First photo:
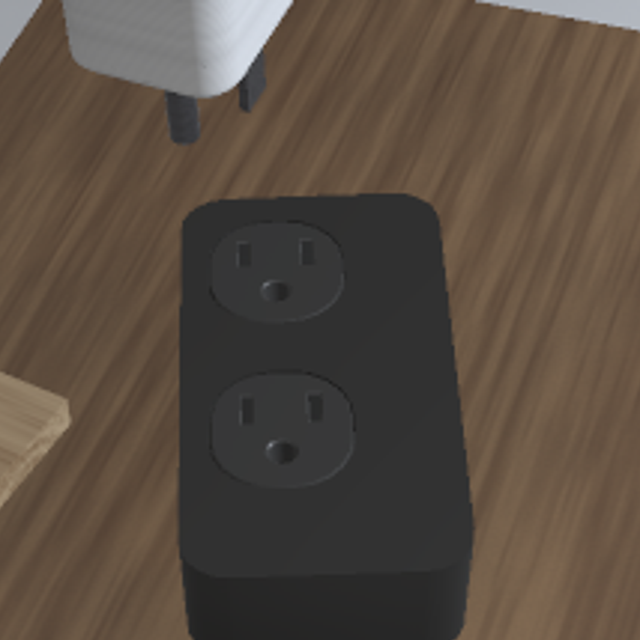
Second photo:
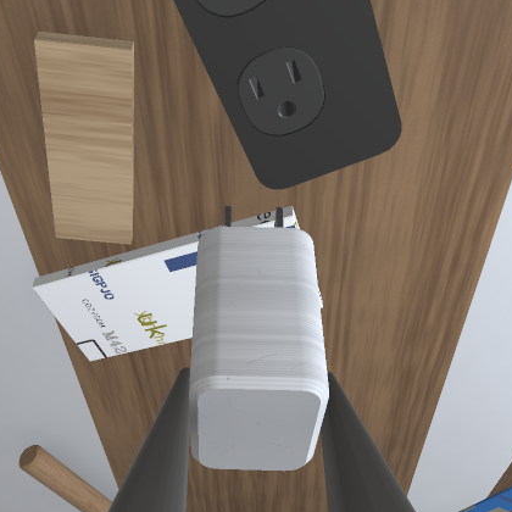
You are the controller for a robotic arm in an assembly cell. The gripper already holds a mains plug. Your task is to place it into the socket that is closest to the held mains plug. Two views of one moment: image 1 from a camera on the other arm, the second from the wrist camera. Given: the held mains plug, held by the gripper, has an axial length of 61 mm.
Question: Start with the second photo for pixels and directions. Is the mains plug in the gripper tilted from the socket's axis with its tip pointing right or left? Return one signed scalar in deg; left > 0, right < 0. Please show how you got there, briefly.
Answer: Tip at (251, 231)
50 mm back along its center line: (254, 390)
If it were straight, that would be at (256, 383)
The difference has a component of 2.5 px left
At about 4.82 px/mm, that's 2.5 / 4.82 = 0.5 mm
Its tail end leans asin(0.5 / 50) = 1° that way, so its tip points right
Answer: -1
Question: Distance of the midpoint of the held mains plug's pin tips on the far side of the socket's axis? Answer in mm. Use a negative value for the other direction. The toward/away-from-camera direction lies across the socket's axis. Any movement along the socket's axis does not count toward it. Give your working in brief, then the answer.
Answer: The second photo: tip at (251, 231), socket at (281, 94)
The first photo: tip at (201, 112), socket at (281, 428)
Let g be the gap along the axis, d the offset away from the second photo's camera, and s the offset to the right in the second photo
s ≈ -10.9 mm
In the second photo it looks 31.5 mm out along the axis: 0.45 g + 0.89 d + 0.05 s = 31.5
In the first photo it looks 48.2 mm out along the axis: 0.68 g - 0.7 d - 0.22 s = 48.2
Solving: g = 68.7 mm, d = 1.3 mm
Answer: 1.3
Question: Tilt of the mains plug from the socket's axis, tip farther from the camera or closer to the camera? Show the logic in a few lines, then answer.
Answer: Tip at (251, 231)
50 mm back along its center line: (254, 390)
If it were straight, that would be at (256, 383)
The difference has a component of 7.2 px farther from the camera
At about 2.97 px/mm, that's 7.2 / 2.97 = 2.4 mm
Its tail end leans asin(2.4 / 50) = 3° that way, so its tip points closer to the camera
Answer: closer
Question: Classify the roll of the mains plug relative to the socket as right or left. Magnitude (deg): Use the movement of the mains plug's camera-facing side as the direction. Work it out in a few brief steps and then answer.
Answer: Across its tip, its midline runs from (224, 230) to (279, 231)
Matched to the socket, that would run from (226, 239) to (277, 222)
So it's rolled about 25° right
Answer: 25° right
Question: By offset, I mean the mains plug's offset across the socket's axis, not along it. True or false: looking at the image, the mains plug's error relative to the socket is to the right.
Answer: False
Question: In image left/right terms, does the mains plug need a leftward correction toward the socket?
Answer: No
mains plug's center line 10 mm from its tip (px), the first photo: (196, 57)
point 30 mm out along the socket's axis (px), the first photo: (277, 306)
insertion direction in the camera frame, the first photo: [0.03, 0.56, 0.83]
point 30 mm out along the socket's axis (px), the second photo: (286, 143)
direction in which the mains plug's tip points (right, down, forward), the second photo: [0.03, -0.79, 0.62]
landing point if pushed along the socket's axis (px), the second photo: (247, 101)
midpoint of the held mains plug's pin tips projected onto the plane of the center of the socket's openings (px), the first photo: (222, 421)
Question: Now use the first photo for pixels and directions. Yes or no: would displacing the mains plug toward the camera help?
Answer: Yes
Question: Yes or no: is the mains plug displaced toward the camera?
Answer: No
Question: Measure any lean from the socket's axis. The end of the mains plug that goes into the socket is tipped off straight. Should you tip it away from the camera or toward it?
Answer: toward
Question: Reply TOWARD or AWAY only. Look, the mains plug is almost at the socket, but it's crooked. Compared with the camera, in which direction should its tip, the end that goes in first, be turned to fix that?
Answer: TOWARD
